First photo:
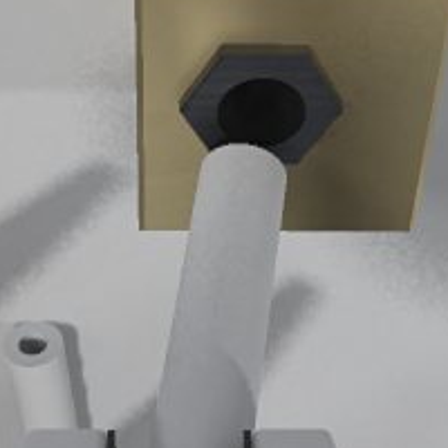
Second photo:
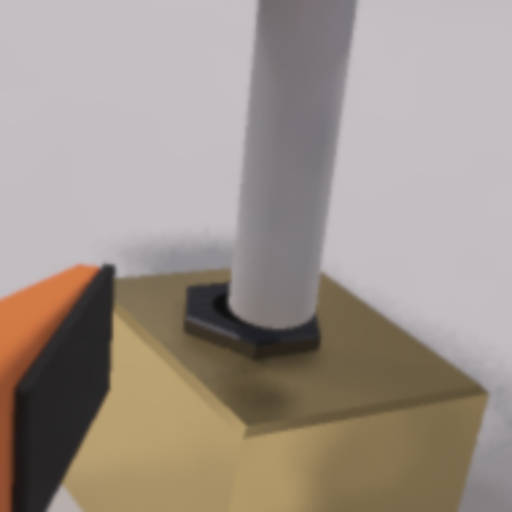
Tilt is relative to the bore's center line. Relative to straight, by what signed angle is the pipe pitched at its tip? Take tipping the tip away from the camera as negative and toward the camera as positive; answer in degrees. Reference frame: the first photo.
+4°

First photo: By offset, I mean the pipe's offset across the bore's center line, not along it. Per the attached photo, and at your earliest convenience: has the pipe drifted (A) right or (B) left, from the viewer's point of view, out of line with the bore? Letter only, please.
B

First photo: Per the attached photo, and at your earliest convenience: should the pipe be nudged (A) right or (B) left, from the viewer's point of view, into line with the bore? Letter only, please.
A

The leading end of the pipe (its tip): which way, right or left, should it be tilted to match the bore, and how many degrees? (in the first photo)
Left, 9°

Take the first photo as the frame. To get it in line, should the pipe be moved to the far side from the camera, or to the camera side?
To the camera side, 6.6 mm.
